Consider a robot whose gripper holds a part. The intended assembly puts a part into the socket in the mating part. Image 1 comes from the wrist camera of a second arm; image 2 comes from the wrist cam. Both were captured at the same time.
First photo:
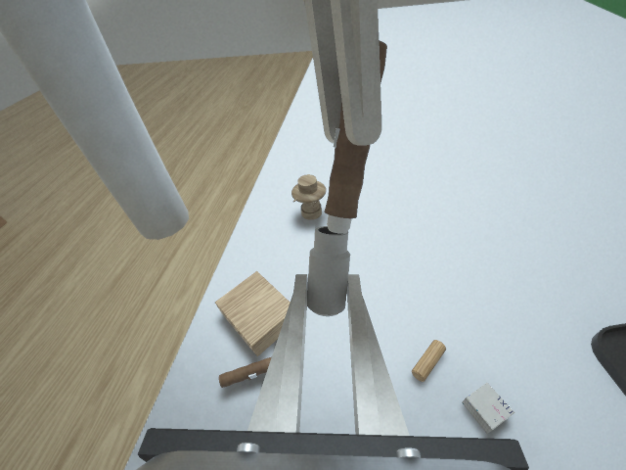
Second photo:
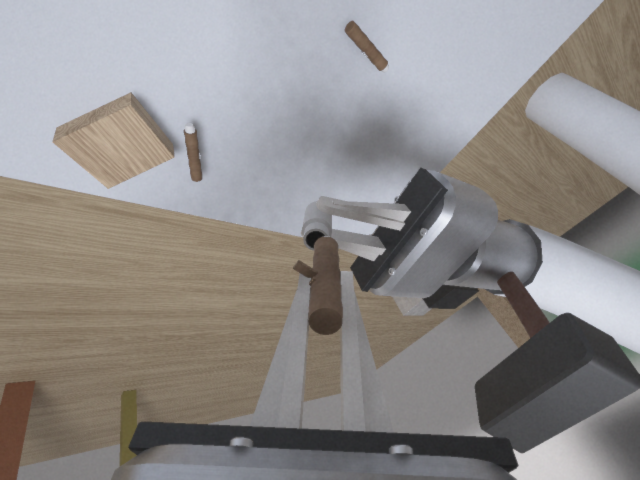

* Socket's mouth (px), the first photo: (331, 230)
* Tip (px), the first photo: (337, 231)
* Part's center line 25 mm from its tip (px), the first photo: (349, 159)
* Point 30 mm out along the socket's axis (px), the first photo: (338, 147)
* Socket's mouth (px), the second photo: (316, 240)
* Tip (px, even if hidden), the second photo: (326, 242)
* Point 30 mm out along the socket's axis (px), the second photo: (312, 276)
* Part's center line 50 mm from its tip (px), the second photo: (325, 303)
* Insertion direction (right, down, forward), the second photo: [0.04, -0.49, 0.87]
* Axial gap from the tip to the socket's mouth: 0.13 cm
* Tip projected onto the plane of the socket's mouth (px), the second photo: (326, 240)
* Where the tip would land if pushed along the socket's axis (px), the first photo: (337, 234)
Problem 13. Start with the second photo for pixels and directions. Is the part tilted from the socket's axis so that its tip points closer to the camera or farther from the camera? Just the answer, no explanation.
Farther
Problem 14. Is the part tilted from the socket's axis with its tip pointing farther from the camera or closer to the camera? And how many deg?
Farther, 5°
